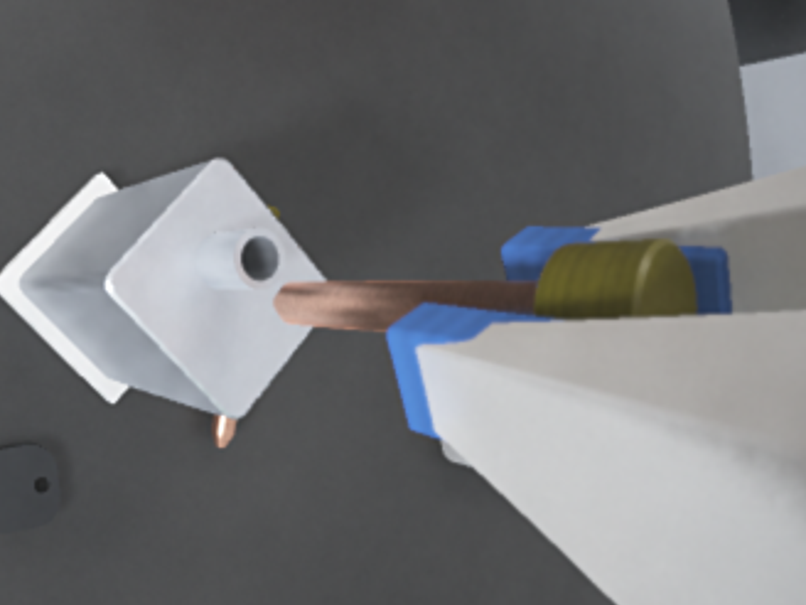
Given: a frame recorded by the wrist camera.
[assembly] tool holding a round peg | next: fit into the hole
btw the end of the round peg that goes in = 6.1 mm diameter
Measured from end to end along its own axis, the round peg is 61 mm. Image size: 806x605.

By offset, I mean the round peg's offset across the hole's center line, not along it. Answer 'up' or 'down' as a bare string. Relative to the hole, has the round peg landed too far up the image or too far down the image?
down

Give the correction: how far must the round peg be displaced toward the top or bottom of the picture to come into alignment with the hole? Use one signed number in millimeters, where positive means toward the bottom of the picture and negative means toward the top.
-6.5 mm

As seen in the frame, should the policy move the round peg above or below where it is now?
Above

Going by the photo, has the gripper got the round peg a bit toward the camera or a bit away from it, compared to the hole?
A bit away from the camera, 1.5 mm.

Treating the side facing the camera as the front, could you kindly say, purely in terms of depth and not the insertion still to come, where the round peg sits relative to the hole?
Behind it

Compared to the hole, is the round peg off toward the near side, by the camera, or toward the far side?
Toward the far side, 1.5 mm.
